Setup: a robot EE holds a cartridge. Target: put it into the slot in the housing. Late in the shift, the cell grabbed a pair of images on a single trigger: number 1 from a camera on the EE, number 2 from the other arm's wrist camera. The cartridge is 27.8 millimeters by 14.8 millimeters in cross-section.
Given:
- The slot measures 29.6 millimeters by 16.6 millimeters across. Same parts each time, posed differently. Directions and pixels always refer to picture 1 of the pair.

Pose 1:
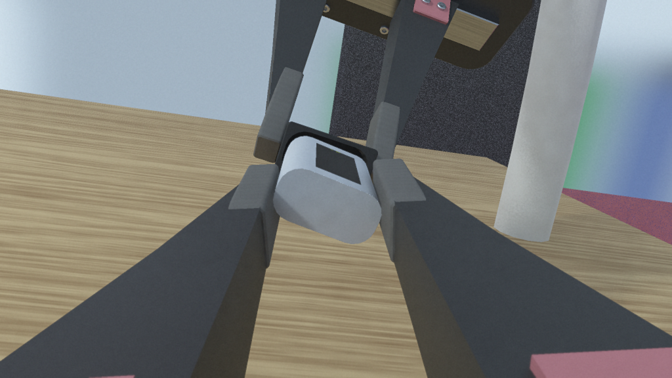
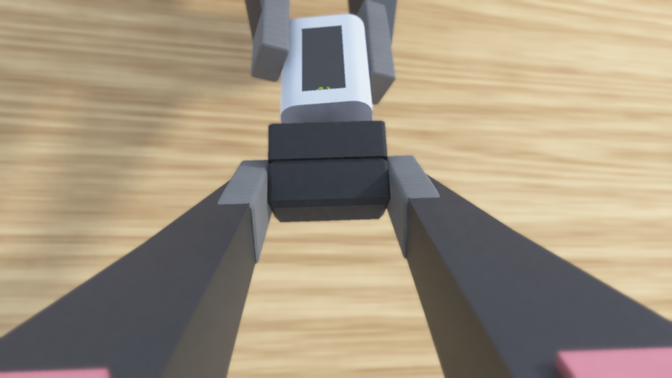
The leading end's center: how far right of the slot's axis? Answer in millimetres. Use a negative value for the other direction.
0
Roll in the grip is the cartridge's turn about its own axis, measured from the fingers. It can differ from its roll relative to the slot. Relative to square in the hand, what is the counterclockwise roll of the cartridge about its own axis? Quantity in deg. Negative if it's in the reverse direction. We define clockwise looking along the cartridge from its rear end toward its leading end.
-25
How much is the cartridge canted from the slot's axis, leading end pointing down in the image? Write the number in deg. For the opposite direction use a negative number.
-11
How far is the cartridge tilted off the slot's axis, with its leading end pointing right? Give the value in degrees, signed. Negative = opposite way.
3
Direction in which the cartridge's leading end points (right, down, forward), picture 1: [-0.03, -0.33, 0.94]
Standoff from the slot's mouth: 6 mm

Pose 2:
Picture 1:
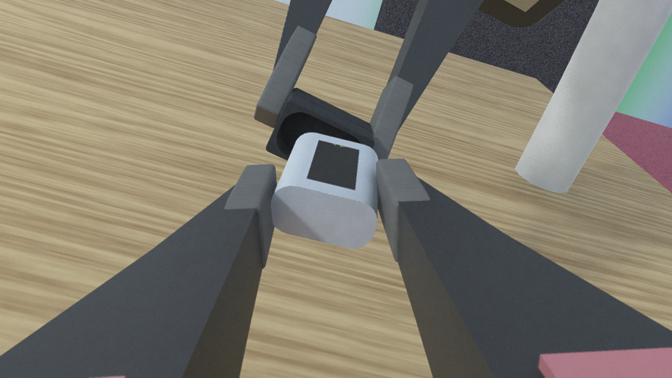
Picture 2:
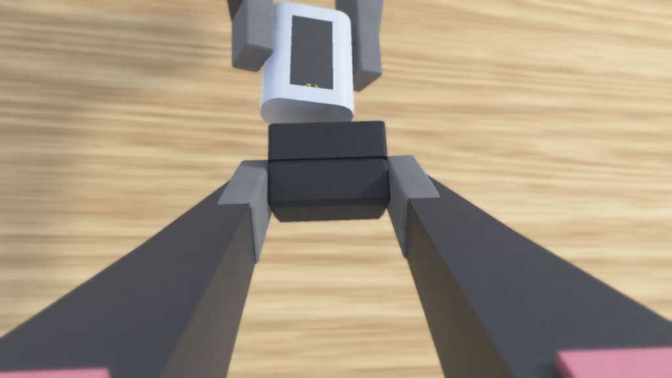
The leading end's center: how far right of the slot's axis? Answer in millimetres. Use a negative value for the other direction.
6
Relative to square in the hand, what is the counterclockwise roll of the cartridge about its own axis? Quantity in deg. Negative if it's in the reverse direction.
-14
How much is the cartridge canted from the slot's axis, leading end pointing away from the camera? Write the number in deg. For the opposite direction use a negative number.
-6
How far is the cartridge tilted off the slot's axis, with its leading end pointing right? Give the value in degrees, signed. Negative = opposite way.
3
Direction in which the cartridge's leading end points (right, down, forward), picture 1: [0.09, -0.47, 0.88]
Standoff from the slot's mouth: 7 mm
